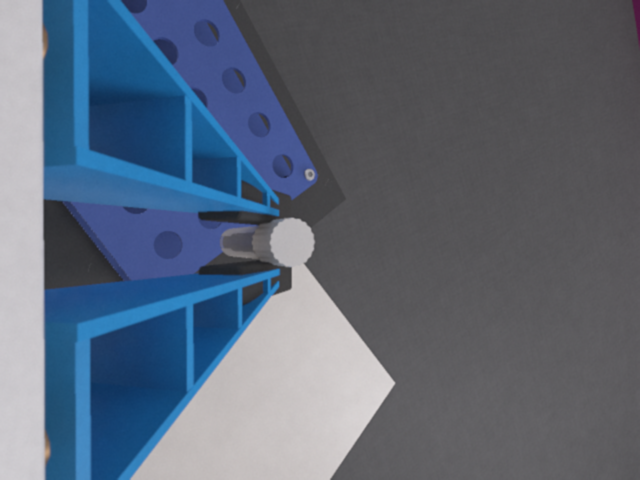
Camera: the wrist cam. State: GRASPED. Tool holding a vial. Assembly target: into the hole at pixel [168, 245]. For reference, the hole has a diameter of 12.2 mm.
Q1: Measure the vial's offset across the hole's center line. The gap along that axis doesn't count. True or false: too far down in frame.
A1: False

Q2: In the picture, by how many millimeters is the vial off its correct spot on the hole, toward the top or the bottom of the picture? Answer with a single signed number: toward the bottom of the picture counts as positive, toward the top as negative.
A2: -1.0 mm

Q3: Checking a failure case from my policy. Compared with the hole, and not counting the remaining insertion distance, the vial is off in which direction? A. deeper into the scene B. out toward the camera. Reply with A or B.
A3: A

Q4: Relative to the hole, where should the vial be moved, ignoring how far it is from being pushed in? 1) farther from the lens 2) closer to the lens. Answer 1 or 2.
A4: 2

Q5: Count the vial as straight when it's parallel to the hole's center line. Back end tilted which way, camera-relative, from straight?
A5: Toward the camera.

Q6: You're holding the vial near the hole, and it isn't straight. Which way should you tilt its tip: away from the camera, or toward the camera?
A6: toward
